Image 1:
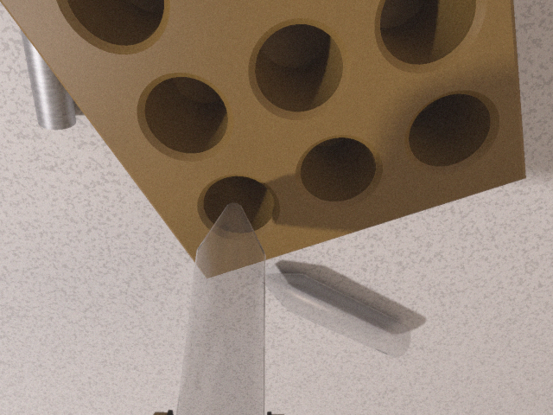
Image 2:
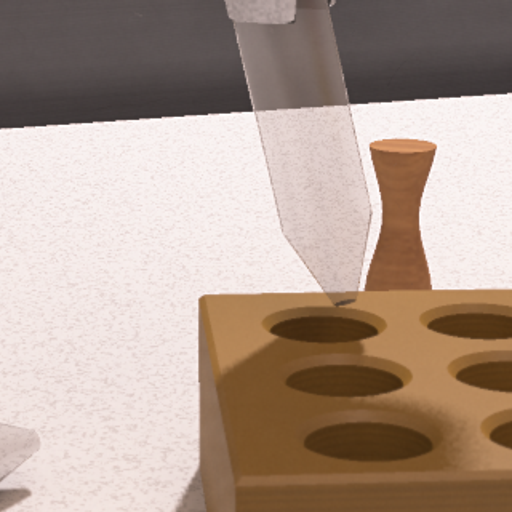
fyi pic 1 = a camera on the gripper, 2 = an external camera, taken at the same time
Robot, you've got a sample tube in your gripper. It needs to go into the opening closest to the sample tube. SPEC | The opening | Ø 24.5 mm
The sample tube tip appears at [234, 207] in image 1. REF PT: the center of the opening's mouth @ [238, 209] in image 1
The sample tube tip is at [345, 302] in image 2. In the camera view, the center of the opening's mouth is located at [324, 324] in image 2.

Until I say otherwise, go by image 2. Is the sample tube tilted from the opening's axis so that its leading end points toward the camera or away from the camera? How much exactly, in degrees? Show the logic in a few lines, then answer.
If it were straight, the sample tube would be seen about 74° from end-on
It's seen about 78° from end-on
Its back end leans 78 - 74 = 4° away from the camera, so its leading end points toward the camera
Answer: 4° toward

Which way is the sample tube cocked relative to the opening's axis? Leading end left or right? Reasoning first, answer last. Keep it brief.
Leading end at [345, 302]
50 mm back along its center line: [295, 79]
If it were straight, that would be at [350, 75]
The difference has a component of 55.3 px left
At about 4.68 px/mm, that's 55.3 / 4.68 = 11.8 mm
Its back end leans asin(11.8 / 50) = 14° that way, so its leading end points right
Answer: right
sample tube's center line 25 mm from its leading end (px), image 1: [229, 275]
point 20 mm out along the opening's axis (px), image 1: [234, 249]
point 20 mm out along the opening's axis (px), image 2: [326, 236]
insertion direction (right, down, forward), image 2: [0.00, 0.93, 0.37]
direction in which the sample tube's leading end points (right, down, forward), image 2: [0.23, 0.93, 0.29]
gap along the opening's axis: 5.1 mm
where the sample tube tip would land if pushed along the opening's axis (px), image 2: [344, 324]
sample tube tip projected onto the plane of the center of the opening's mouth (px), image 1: [235, 198]

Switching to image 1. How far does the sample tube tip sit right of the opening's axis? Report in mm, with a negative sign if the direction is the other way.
-1.6

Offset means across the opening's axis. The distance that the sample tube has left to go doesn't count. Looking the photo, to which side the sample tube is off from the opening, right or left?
Left

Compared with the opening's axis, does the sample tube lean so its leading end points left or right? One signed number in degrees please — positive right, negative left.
-2

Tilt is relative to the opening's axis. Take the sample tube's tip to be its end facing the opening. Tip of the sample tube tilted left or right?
Left
